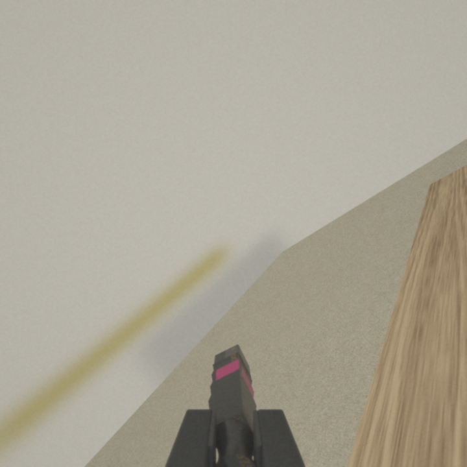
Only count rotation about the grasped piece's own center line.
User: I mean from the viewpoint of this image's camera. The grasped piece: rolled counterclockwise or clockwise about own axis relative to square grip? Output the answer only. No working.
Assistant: Counterclockwise
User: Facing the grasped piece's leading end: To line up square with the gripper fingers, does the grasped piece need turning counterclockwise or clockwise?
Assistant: Counterclockwise
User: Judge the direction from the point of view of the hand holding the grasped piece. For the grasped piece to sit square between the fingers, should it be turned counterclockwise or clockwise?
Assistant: Clockwise
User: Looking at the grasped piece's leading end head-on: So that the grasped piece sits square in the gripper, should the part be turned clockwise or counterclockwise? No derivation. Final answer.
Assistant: Counterclockwise
